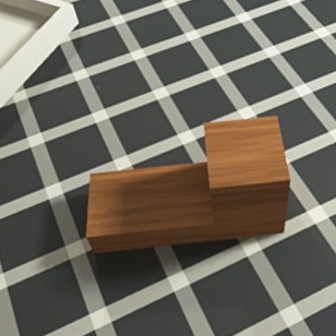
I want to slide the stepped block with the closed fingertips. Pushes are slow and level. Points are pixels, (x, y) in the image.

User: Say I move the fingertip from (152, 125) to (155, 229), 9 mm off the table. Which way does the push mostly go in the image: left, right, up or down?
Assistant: down

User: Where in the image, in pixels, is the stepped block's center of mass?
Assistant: (209, 190)

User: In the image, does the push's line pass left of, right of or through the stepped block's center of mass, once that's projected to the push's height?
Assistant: Left of it

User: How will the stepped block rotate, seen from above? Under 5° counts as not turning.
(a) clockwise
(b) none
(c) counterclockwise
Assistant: c
